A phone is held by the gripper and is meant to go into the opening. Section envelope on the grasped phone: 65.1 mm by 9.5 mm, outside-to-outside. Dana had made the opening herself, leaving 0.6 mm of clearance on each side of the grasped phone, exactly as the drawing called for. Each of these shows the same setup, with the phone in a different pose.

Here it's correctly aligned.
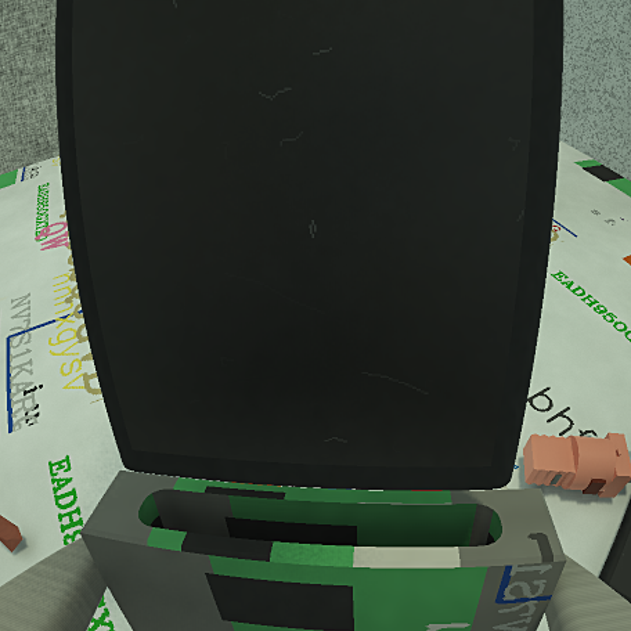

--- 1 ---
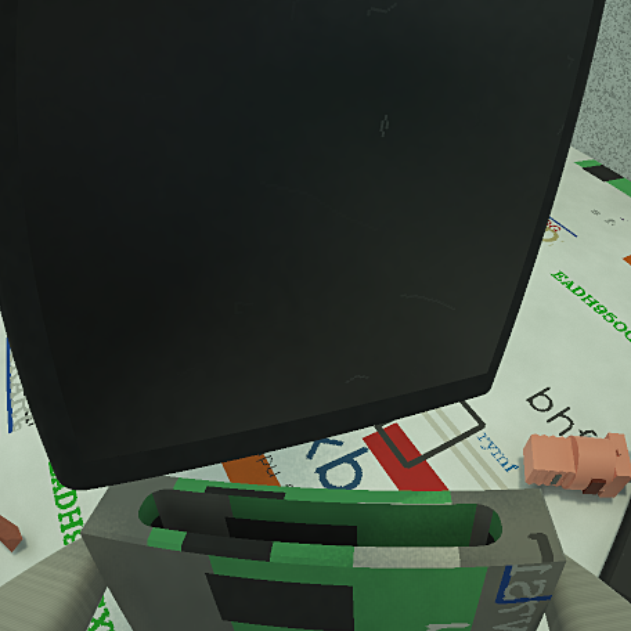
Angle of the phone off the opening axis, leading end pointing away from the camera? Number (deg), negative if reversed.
10
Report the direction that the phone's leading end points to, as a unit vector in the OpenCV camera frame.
[-0.16, 0.83, 0.53]

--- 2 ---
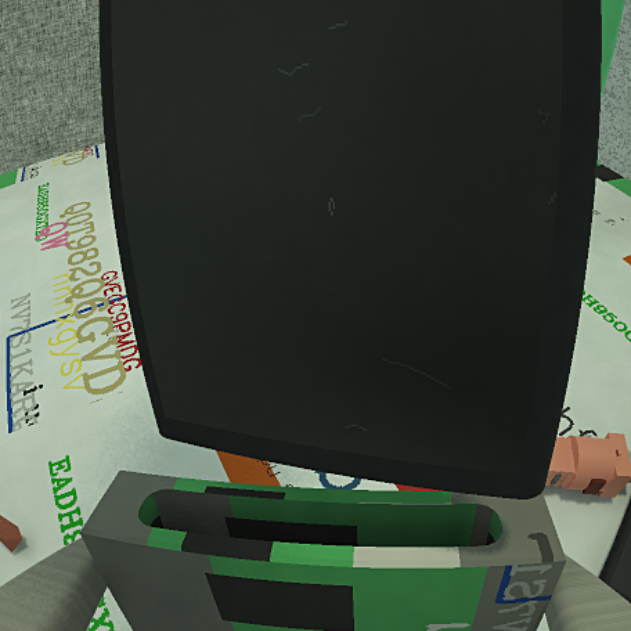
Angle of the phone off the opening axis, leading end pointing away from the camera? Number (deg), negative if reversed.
1
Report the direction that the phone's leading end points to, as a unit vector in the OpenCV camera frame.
[0.01, 0.91, 0.41]

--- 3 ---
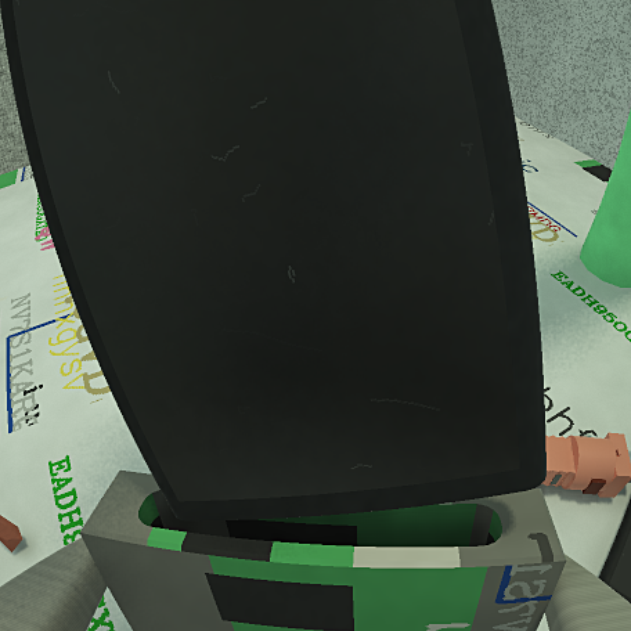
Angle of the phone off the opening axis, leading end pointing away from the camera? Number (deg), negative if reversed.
-2
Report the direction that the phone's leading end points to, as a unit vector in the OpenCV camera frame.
[0.20, 0.90, 0.38]

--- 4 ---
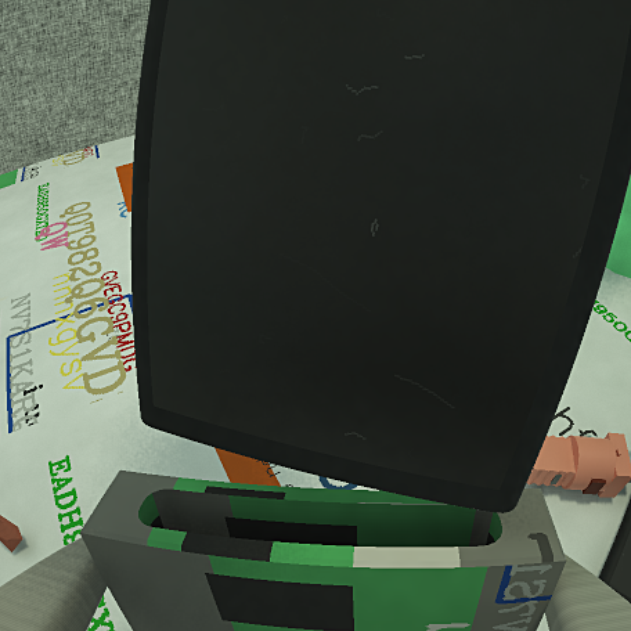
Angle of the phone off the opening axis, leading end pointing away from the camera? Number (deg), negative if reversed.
2
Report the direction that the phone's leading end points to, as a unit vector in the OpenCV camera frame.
[-0.16, 0.90, 0.40]

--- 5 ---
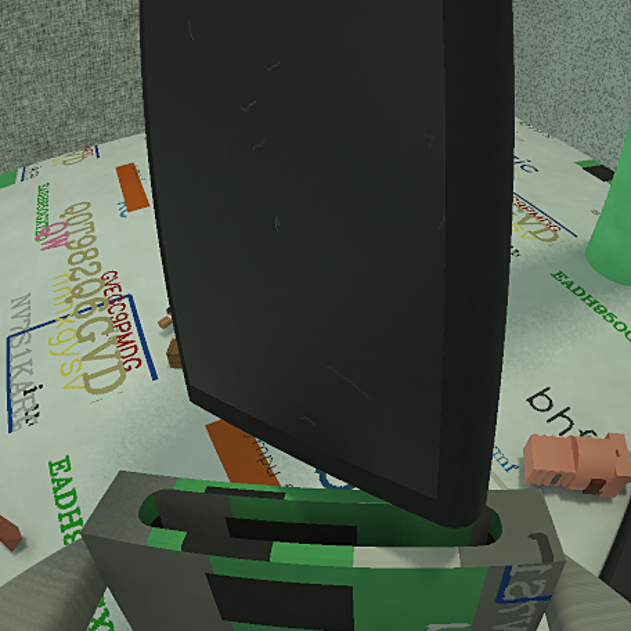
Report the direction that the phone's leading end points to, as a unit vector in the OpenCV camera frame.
[0.03, 0.92, 0.40]

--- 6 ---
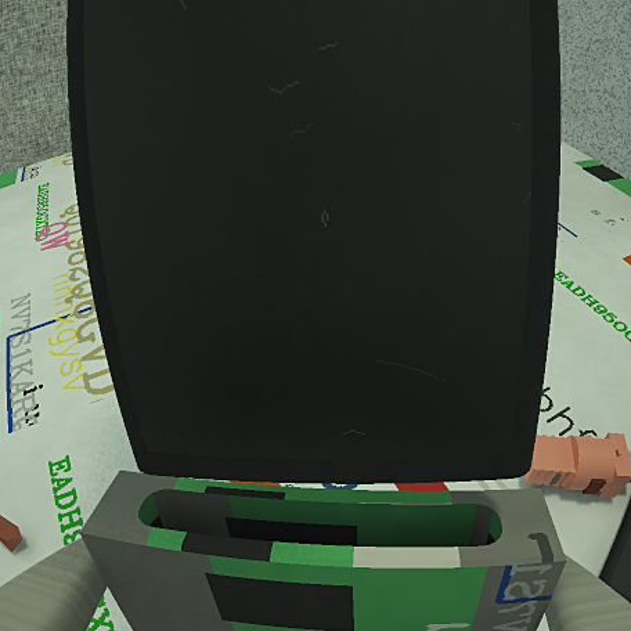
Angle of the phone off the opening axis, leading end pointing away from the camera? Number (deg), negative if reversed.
-3
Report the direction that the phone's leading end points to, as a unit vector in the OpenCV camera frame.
[0.03, 0.93, 0.36]

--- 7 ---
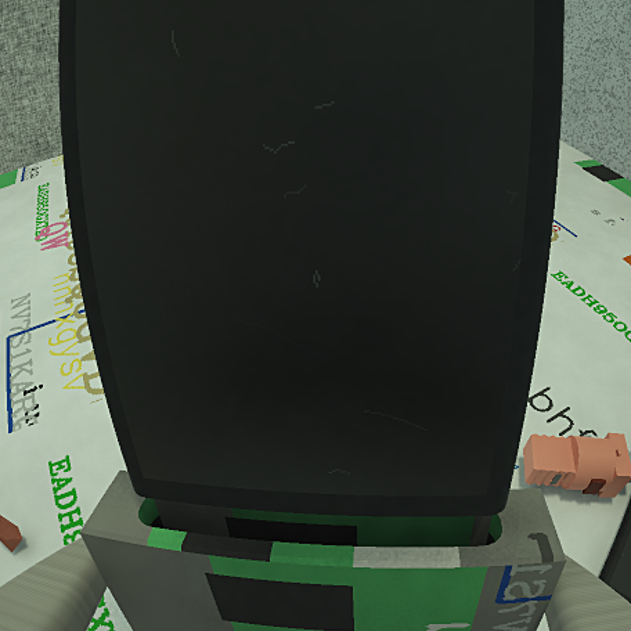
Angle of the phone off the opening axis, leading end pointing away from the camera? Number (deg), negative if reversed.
0
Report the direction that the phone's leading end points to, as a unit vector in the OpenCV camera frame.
[-0.01, 0.92, 0.40]
